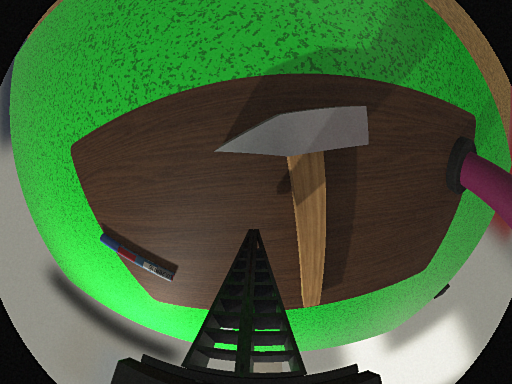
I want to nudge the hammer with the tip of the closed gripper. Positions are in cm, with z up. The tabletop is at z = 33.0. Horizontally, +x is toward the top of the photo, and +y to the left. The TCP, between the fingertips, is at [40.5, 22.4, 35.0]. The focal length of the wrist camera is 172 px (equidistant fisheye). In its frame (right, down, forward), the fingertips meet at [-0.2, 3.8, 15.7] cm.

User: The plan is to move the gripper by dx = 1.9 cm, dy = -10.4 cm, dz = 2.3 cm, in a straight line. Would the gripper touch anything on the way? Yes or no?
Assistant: No
